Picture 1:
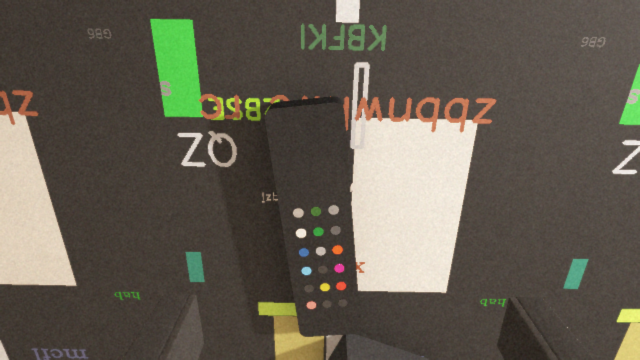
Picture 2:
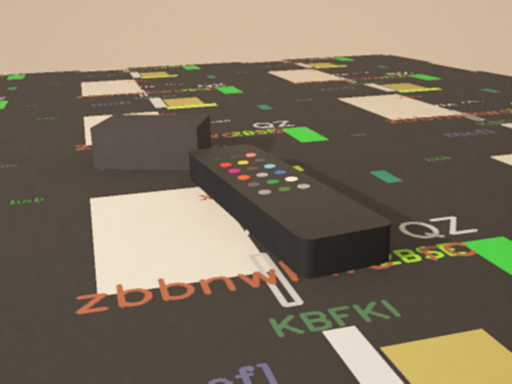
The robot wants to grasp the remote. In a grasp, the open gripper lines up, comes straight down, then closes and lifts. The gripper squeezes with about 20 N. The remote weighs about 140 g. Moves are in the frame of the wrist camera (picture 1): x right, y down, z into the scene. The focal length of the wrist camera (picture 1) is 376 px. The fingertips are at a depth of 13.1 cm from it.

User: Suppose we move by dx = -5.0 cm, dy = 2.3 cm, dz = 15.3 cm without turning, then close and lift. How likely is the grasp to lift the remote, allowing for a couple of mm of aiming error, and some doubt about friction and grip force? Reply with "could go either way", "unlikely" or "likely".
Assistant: unlikely

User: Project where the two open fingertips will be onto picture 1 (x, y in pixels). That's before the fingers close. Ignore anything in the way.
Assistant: (199, 273) and (337, 275)

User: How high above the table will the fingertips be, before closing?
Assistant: 1.2 cm
